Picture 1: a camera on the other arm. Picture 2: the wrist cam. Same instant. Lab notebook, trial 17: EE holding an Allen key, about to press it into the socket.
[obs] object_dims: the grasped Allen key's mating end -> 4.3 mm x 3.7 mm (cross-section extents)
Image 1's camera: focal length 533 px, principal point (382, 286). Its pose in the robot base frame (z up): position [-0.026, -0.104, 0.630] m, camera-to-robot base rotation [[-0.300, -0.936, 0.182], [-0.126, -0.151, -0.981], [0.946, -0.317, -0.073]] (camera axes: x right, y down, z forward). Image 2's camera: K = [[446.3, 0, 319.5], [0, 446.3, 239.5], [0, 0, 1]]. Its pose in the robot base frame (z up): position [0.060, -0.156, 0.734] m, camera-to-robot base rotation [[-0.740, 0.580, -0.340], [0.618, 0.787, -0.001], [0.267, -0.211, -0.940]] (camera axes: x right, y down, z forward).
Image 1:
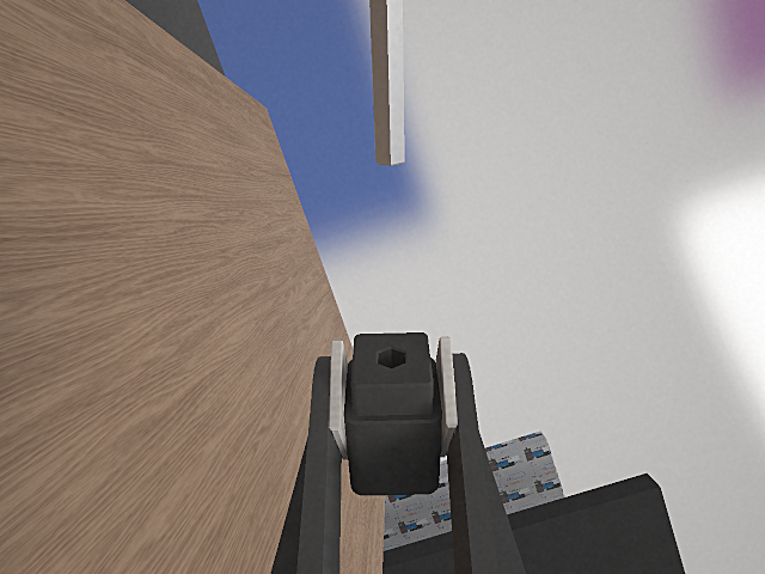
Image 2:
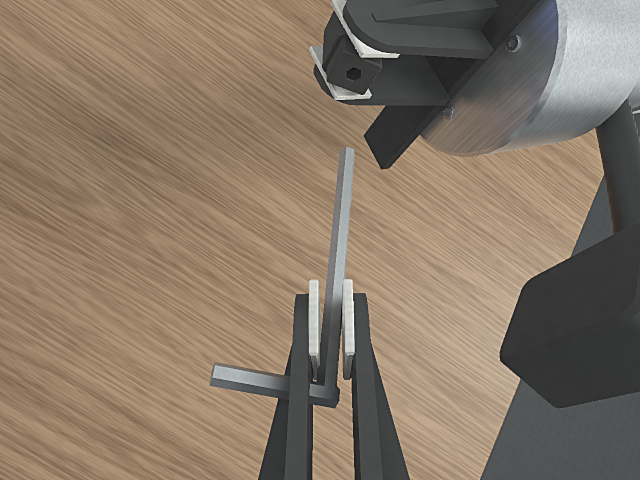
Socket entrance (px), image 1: (391, 356)
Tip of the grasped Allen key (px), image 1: (389, 162)
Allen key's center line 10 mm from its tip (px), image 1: (387, 80)
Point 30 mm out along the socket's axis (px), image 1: (386, 176)
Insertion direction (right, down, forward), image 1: [0.03, 0.84, 0.54]
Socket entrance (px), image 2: (353, 74)
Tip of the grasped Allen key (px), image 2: (347, 151)
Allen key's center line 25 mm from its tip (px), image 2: (340, 231)
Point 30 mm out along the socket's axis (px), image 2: (353, 151)
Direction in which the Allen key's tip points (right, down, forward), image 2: [0.10, -0.85, 0.52]
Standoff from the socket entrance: 3.1 cm
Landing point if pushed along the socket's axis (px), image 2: (348, 71)
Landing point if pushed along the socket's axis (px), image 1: (394, 348)
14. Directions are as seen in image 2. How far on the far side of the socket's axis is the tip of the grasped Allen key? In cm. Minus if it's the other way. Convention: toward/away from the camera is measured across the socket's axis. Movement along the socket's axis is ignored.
-0.1
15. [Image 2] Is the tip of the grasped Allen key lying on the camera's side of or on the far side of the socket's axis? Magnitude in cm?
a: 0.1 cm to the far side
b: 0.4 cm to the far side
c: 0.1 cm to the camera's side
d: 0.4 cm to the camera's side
c
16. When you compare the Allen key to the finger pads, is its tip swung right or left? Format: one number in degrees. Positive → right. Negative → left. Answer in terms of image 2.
+6
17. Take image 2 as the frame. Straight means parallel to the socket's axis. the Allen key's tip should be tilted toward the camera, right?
yes
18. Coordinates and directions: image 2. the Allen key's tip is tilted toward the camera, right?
no
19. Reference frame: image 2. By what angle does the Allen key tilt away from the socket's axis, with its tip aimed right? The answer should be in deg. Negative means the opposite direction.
+3
